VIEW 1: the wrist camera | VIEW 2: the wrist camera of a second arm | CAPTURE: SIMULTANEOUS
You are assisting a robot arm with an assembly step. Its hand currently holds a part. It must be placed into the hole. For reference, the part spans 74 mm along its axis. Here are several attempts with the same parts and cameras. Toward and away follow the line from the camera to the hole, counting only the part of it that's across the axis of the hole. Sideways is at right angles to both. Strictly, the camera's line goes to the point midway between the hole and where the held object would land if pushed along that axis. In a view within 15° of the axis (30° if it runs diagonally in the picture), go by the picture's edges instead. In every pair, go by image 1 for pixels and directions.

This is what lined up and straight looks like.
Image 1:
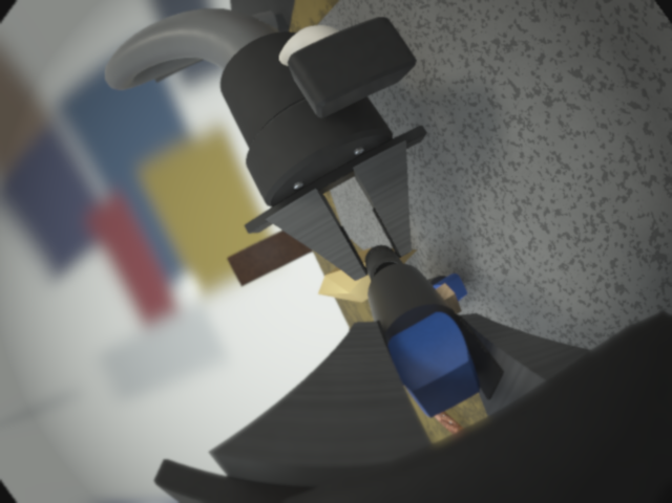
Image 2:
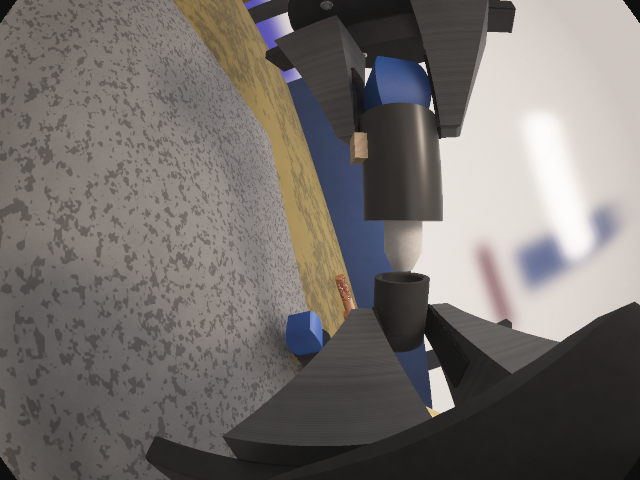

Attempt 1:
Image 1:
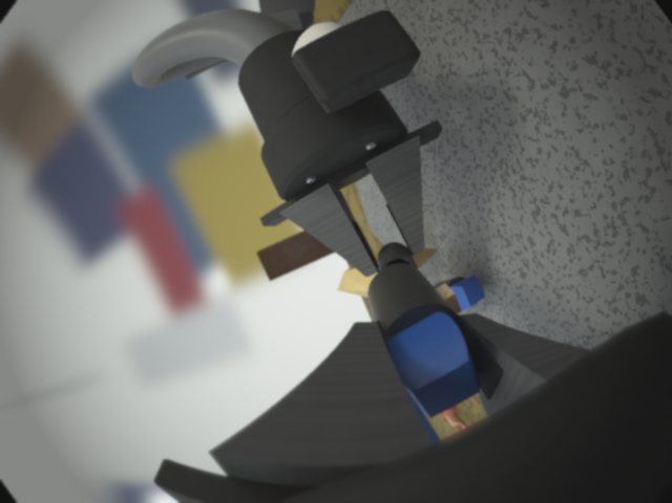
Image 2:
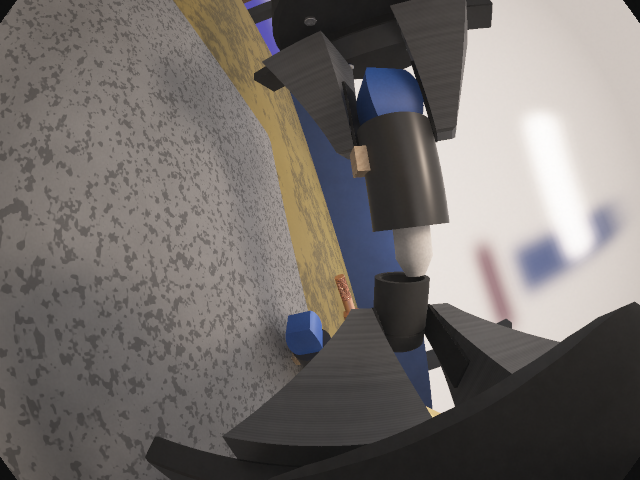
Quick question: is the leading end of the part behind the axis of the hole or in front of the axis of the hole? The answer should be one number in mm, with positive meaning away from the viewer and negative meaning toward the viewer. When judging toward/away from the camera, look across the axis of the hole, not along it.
1
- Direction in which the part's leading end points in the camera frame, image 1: [-0.01, -0.30, 0.96]

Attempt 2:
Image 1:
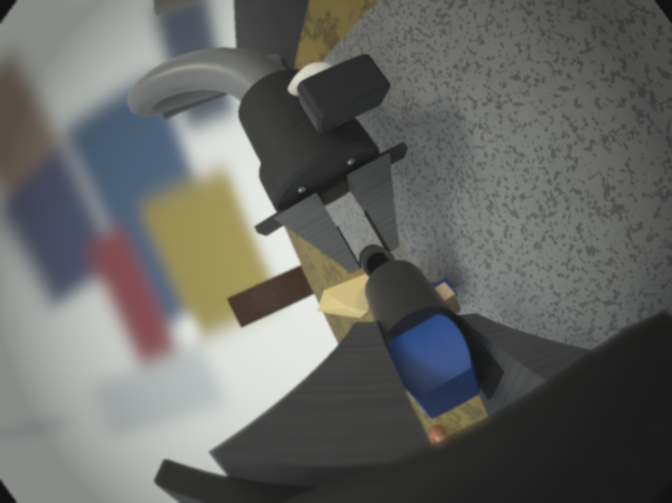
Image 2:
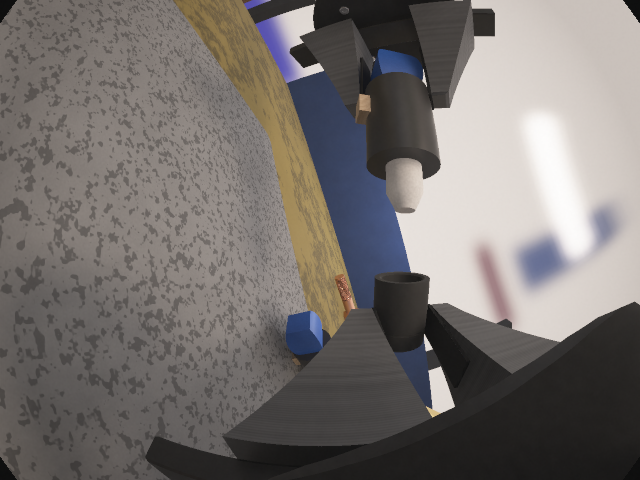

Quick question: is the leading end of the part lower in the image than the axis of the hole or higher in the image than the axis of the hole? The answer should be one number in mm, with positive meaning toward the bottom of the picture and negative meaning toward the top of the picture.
0

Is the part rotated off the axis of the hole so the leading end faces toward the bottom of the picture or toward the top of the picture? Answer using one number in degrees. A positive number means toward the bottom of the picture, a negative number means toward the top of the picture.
-14
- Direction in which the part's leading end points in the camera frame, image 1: [-0.06, -0.36, 0.93]

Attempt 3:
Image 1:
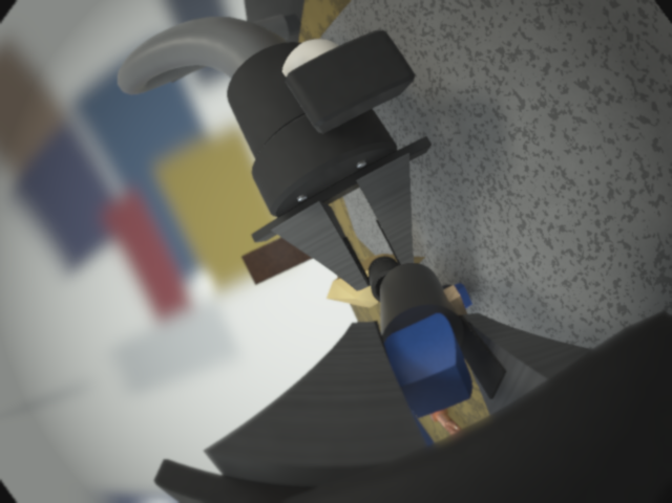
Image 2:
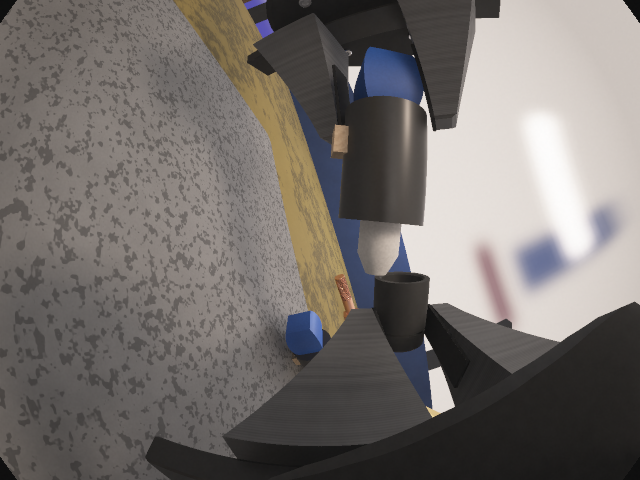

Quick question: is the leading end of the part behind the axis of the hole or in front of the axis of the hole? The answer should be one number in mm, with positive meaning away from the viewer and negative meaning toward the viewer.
-3
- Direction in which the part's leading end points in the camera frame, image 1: [0.14, -0.31, 0.94]
